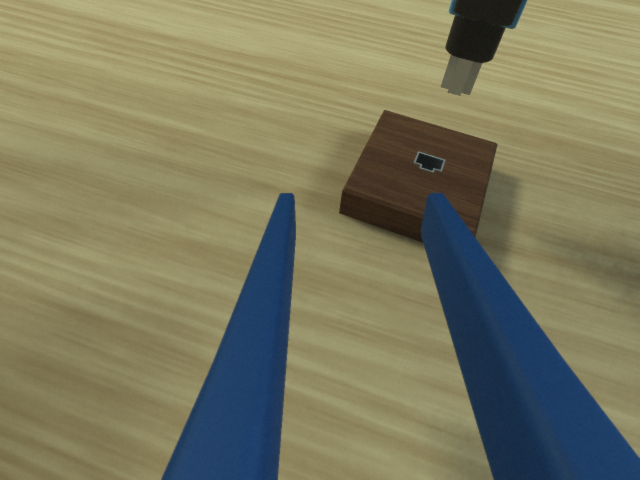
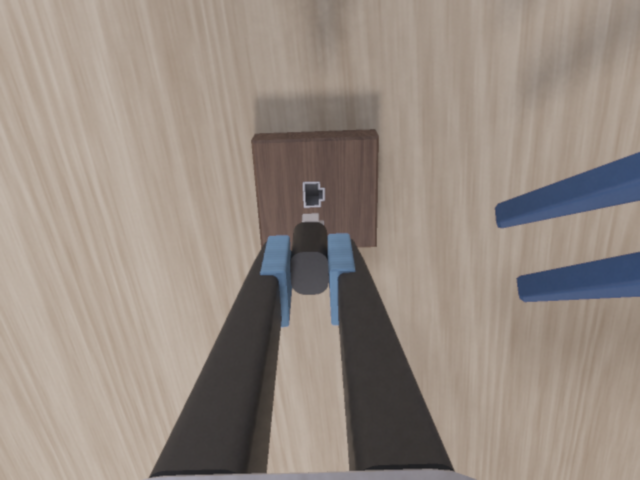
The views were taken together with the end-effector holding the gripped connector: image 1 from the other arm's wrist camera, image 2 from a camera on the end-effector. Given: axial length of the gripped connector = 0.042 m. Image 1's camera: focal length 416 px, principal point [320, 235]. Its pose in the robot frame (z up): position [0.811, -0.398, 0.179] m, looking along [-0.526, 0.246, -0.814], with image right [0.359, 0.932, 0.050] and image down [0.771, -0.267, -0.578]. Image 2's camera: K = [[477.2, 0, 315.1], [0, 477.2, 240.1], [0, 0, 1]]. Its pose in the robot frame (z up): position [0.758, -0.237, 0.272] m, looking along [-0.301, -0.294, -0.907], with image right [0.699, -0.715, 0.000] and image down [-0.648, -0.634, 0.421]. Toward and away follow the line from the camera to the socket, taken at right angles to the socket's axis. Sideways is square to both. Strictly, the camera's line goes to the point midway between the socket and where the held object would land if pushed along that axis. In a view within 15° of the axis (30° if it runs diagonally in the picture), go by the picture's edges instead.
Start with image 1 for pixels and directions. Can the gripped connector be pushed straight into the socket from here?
Yes. It's lined up and straight, so slide it straight in.
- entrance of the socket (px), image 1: [429, 161]
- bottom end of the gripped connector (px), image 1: [456, 86]
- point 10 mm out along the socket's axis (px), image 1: [435, 145]
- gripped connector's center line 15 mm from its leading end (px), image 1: [469, 50]
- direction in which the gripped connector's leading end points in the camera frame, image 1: [-0.05, 0.58, 0.81]
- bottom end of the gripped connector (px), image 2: [311, 226]
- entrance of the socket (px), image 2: [311, 194]
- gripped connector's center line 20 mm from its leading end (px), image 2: [310, 246]
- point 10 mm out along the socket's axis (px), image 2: [311, 201]
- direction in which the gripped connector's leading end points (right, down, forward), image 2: [0.00, -0.42, 0.91]
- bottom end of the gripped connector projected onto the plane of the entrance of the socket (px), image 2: [311, 194]
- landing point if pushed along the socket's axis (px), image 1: [429, 161]
